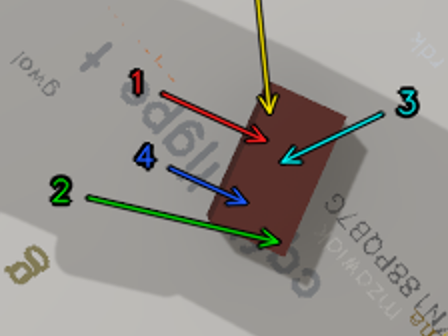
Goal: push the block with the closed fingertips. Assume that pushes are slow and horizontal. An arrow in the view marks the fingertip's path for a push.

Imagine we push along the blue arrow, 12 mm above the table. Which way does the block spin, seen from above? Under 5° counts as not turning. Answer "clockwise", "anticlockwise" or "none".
anticlockwise
